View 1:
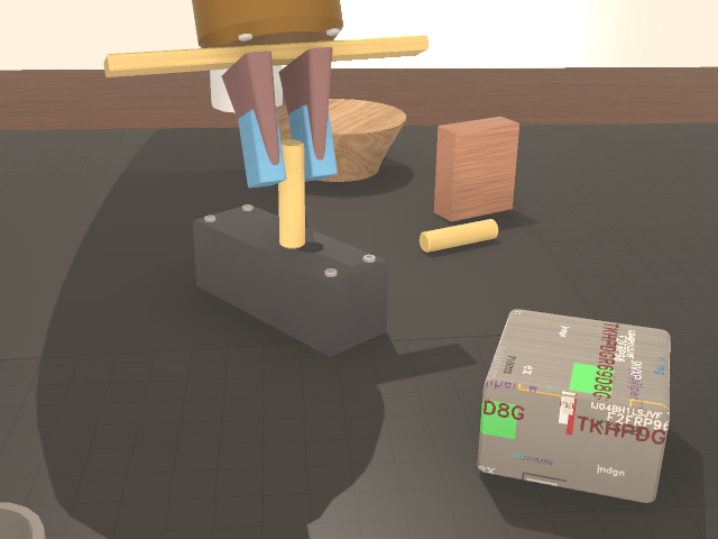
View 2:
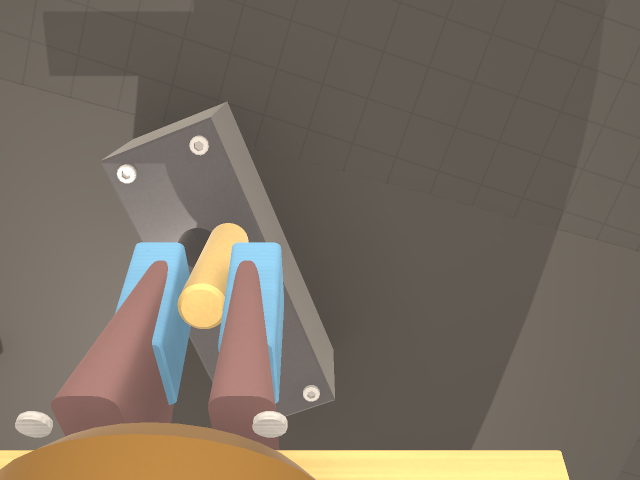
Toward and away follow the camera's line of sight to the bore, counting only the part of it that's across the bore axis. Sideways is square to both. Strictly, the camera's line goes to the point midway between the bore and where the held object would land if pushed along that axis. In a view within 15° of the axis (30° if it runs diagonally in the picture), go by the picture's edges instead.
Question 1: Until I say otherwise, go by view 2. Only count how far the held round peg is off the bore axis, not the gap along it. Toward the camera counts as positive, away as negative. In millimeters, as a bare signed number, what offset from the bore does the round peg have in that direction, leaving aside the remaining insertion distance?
7.3
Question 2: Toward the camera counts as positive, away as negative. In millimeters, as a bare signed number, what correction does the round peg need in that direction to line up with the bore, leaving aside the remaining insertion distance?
-7.3
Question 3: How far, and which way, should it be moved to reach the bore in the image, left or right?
6.4 mm left
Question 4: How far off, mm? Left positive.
-6.4 mm
